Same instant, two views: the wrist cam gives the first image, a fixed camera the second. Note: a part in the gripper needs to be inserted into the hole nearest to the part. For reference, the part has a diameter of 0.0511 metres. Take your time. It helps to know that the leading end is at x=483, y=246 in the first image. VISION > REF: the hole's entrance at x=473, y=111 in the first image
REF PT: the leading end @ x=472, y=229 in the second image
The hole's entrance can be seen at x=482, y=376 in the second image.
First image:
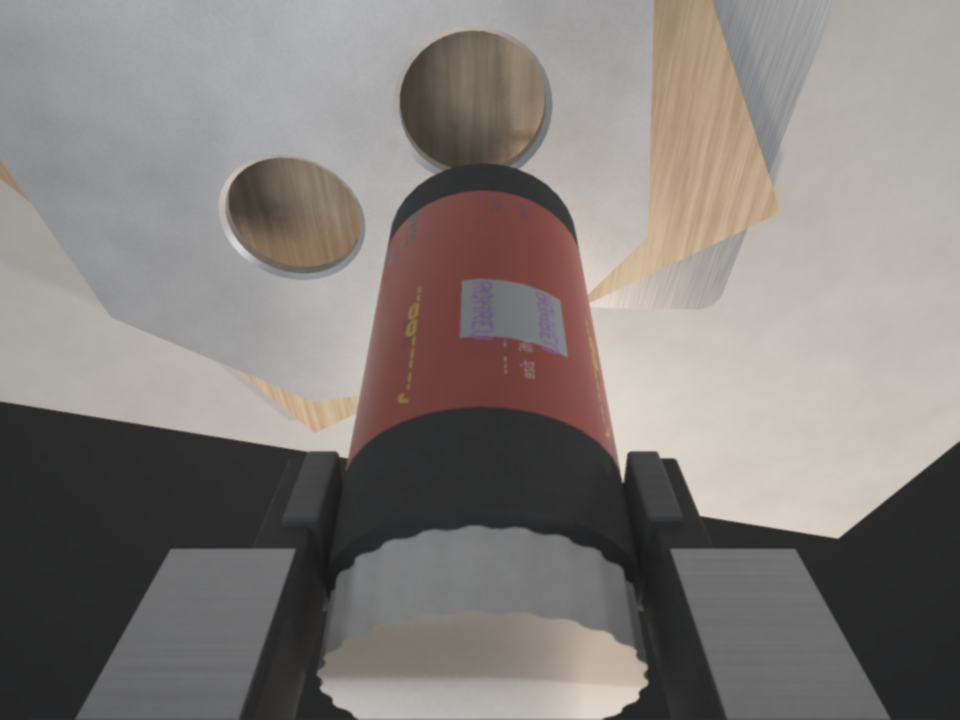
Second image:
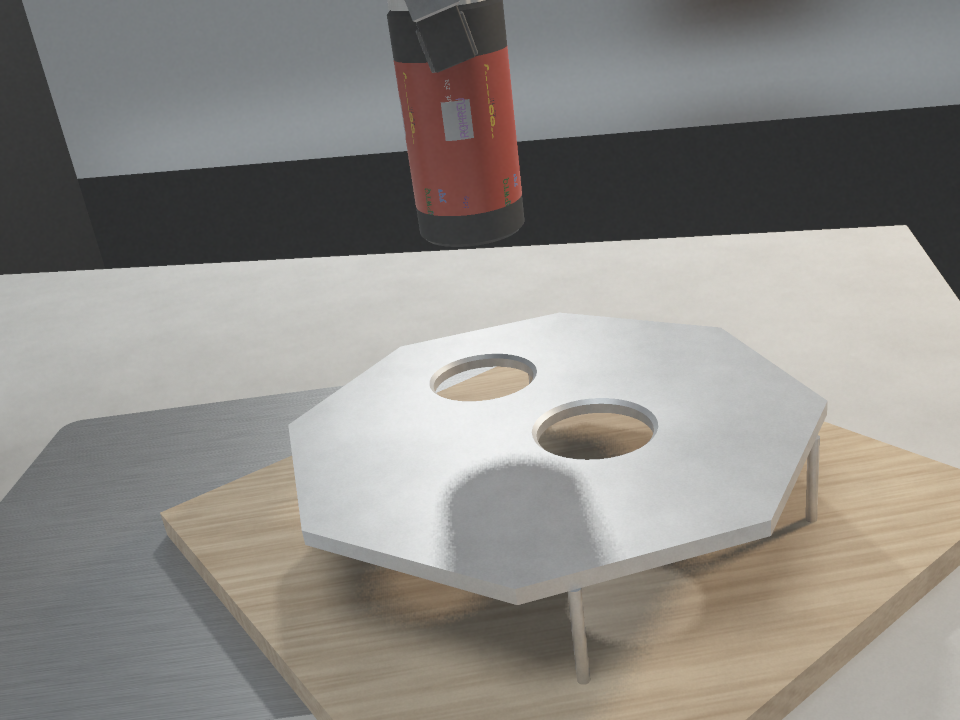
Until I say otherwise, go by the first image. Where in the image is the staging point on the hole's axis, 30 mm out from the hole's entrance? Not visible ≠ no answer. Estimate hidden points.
x=476, y=149
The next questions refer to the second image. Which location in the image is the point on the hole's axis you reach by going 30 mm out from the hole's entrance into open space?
x=475, y=323
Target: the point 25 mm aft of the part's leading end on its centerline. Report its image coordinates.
x=466, y=179
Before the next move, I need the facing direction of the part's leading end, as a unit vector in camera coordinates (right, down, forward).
[0.12, 0.89, 0.45]
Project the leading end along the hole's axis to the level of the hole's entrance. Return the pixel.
x=491, y=374
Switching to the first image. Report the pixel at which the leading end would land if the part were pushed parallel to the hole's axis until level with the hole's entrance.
x=473, y=124
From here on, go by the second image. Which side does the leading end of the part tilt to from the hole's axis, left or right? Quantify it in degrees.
0°
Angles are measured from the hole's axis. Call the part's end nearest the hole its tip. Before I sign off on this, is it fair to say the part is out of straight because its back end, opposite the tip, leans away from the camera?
No
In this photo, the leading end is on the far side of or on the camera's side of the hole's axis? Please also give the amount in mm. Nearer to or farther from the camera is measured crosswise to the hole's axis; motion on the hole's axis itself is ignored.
0 mm
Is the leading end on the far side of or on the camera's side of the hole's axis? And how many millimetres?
0 mm
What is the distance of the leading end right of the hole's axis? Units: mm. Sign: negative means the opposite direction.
5
